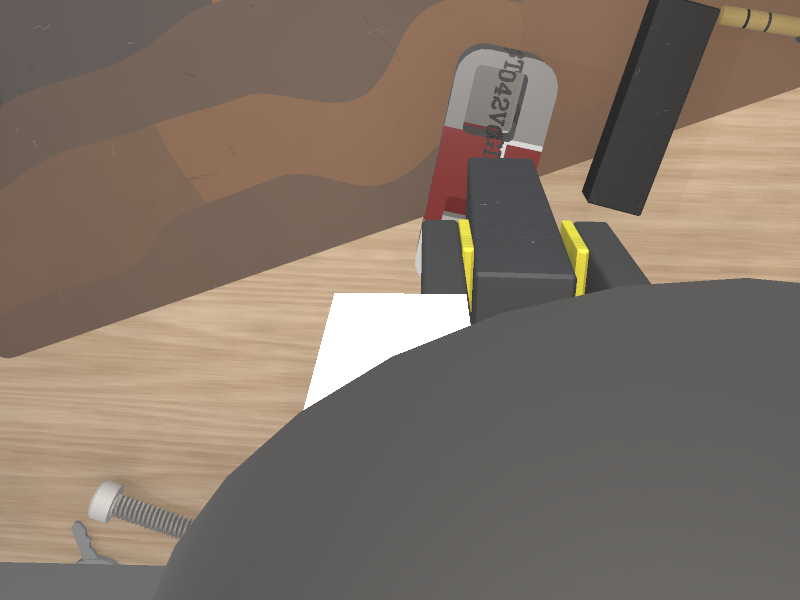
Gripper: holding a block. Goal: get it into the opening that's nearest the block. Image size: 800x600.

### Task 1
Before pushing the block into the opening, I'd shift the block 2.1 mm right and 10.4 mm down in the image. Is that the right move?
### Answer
Not yet. That move goes the wrong way. Turn the block 10.9° clockwise, as seen from its tail end. Shift the block 2.1 mm right and 10.4 mm up in the image. Then slide it straight in.
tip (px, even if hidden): [498, 199]
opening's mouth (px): [495, 104]
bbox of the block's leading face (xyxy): [467, 159, 530, 238]
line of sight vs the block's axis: 16.8°
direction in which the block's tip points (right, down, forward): [0.07, -0.41, 0.91]

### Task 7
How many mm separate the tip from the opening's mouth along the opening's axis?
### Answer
Unclear when looking along the axis: about 62 to 91 mm. A side view would settle it.
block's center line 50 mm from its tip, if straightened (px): [509, 269]
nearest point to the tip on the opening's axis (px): [508, 157]
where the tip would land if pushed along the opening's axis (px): [487, 134]
